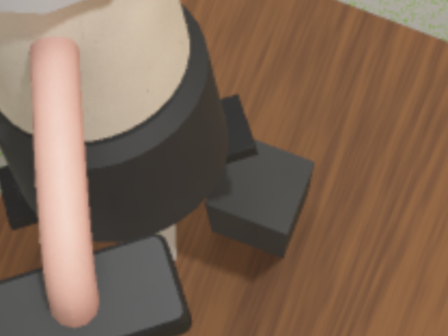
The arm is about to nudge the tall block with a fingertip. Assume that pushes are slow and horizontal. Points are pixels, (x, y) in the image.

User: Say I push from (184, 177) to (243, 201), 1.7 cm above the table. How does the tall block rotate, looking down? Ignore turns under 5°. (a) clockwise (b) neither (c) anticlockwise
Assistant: b
